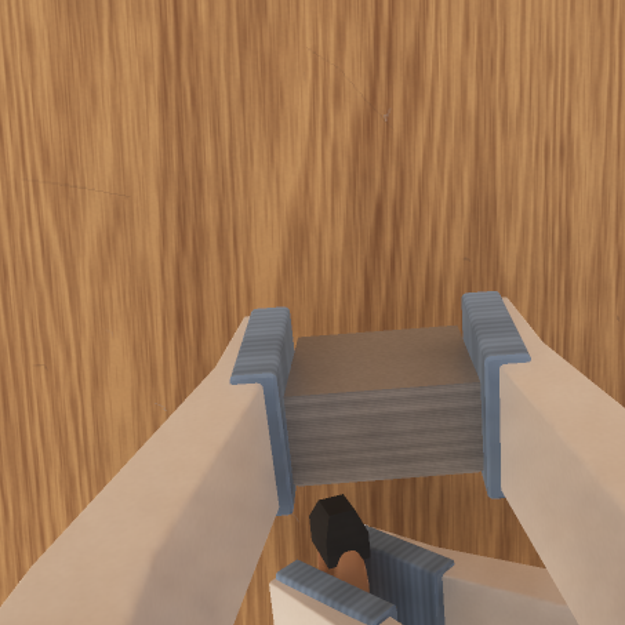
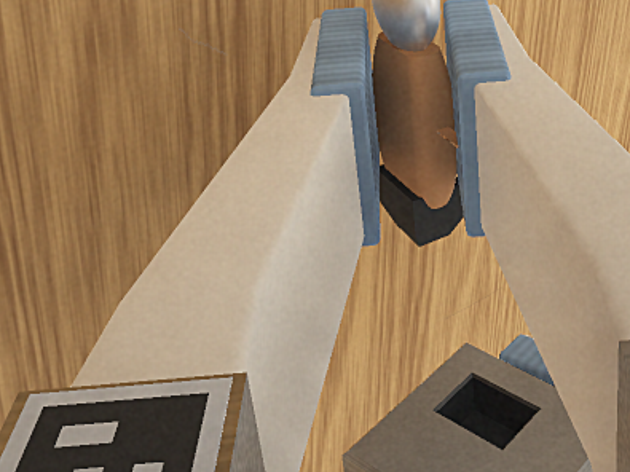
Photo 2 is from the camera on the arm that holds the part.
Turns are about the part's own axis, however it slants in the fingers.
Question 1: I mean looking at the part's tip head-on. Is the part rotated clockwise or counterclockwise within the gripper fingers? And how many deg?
clockwise, 28°
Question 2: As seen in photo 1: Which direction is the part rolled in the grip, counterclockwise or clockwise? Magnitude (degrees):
clockwise, 28°
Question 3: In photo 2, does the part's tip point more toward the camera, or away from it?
away
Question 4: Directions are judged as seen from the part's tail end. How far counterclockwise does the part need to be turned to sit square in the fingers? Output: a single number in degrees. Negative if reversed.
-28
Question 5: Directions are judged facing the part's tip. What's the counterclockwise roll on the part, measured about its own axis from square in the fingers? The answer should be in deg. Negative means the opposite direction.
-28
